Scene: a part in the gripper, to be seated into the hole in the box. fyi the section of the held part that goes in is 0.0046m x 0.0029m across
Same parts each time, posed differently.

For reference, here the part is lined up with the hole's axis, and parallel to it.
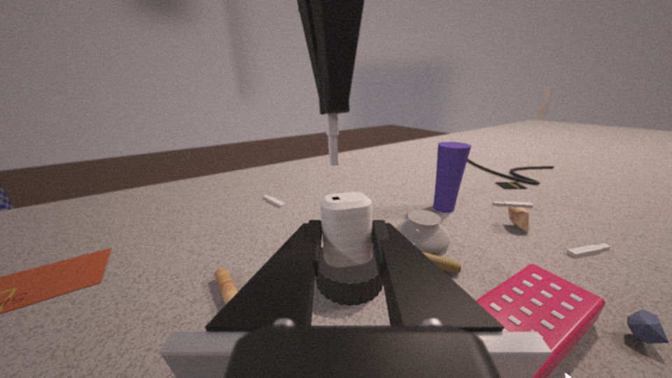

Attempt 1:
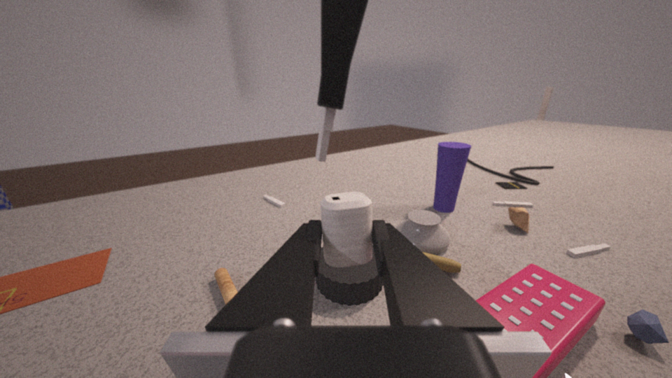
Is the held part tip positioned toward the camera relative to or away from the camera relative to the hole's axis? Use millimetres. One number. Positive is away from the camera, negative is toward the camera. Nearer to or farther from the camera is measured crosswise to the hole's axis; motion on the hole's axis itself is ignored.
-4.8

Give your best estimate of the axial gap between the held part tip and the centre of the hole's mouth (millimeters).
18.1 mm

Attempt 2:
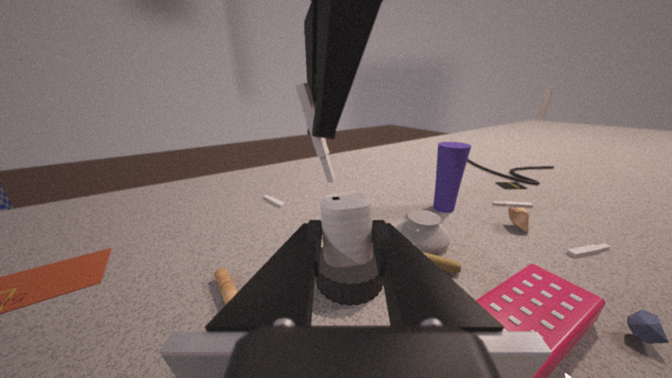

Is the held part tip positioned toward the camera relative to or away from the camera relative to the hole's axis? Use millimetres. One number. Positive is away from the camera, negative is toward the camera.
7.3

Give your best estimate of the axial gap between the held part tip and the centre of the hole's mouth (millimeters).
6.3 mm

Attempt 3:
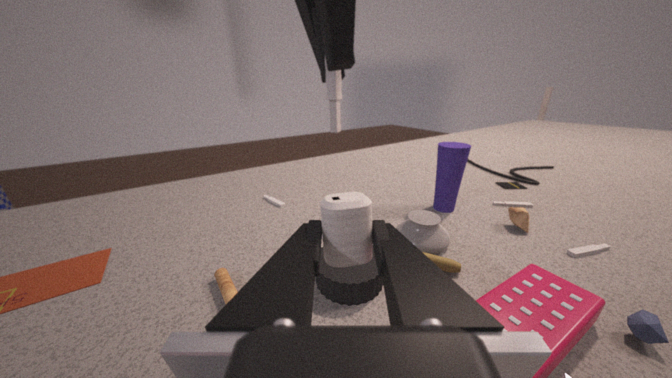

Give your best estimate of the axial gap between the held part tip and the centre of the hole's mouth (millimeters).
28.6 mm

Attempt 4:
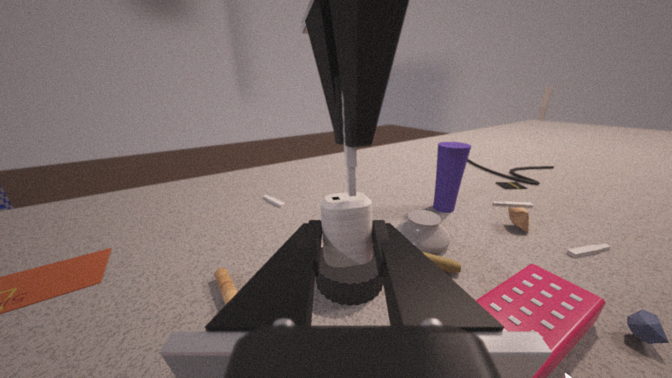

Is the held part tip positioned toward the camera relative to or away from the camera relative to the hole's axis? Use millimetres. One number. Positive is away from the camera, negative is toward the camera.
-5.0

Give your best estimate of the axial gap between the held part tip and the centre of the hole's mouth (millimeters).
2.8 mm

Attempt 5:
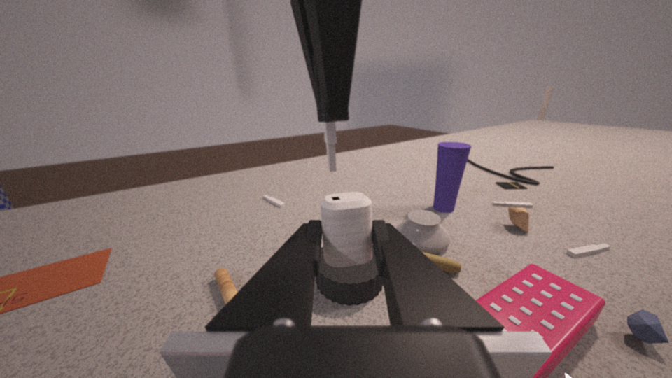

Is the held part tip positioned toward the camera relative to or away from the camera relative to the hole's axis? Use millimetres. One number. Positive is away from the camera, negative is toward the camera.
2.8

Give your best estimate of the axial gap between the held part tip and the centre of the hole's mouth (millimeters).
12.3 mm

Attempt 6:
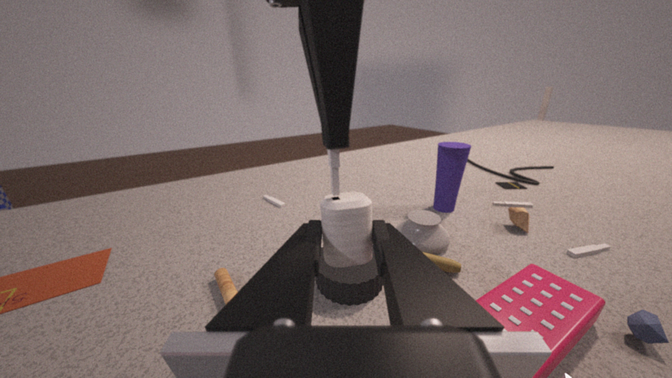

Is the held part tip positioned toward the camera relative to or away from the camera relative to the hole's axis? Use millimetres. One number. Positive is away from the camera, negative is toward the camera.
0.0

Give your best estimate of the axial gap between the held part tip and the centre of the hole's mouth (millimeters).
1.9 mm

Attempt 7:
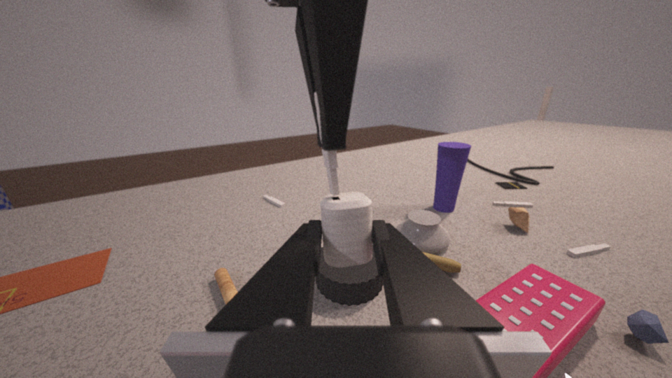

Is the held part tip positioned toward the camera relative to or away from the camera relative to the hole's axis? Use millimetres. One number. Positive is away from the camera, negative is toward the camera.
1.9

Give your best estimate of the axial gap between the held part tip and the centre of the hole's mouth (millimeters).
1.5 mm
